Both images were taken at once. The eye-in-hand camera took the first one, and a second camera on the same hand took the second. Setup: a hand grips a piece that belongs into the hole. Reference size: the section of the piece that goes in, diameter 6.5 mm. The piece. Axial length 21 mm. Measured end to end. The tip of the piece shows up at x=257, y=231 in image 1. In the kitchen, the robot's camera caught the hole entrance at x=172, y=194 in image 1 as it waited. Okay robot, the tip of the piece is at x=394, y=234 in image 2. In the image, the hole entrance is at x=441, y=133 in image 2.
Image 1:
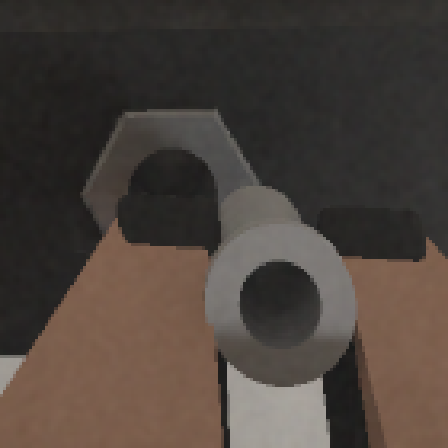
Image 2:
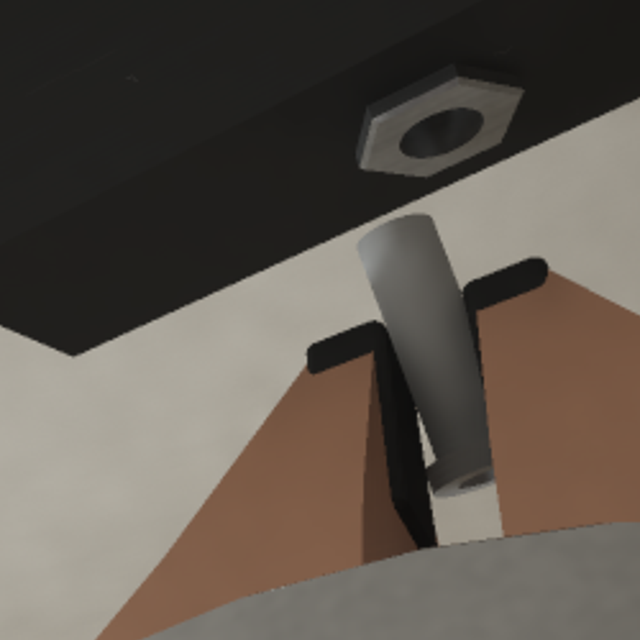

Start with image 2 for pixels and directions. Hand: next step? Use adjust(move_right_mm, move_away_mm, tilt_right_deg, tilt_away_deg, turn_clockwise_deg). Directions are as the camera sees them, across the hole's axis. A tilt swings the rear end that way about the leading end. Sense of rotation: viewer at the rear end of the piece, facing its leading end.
adjust(6.1, -0.1, -3, -4, 0)
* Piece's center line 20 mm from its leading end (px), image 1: x=278, y=299
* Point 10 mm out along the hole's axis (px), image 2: x=478, y=241
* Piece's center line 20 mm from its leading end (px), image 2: x=482, y=462
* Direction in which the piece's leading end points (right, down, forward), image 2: [-0.31, -0.92, 0.24]
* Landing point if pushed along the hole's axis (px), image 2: x=370, y=160
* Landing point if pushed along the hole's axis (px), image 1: x=248, y=206
